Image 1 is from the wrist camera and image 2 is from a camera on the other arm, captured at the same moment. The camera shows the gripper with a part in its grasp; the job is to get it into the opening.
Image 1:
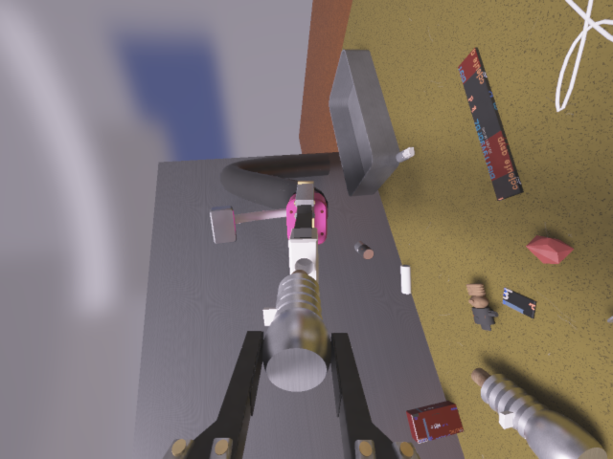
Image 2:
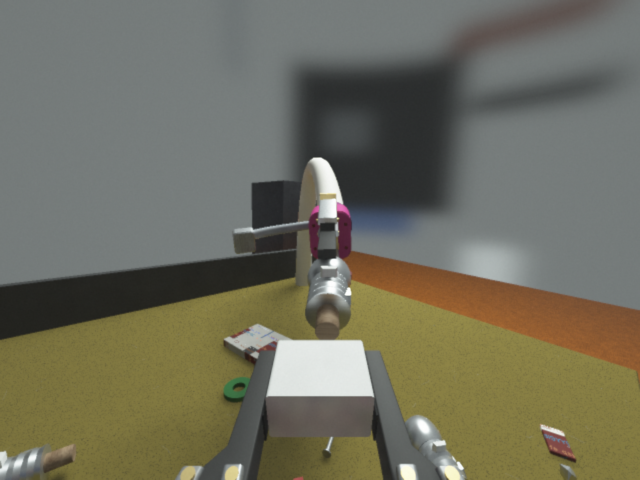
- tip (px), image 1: [299, 277]
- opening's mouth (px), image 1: [304, 266]
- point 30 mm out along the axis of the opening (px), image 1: [302, 283]
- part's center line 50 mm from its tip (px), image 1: [298, 316]
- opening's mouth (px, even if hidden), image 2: [324, 356]
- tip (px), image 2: [327, 332]
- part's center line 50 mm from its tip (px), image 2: [328, 292]
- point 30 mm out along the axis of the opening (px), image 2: [323, 322]
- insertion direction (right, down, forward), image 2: [0.00, 0.35, -0.94]
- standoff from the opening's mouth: 16.1 mm
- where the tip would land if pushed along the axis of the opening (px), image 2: [327, 351]
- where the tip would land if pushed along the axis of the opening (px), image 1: [300, 268]
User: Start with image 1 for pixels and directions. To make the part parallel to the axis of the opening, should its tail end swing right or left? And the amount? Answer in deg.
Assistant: left, 2 degrees
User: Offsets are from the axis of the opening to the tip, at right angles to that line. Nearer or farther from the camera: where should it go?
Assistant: nearer
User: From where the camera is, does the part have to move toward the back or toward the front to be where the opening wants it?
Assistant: front
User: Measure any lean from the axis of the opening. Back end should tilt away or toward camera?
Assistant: toward
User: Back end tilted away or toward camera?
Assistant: away
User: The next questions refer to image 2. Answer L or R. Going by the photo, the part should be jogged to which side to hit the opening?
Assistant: L
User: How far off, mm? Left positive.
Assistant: -1.9 mm
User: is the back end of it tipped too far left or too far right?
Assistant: right
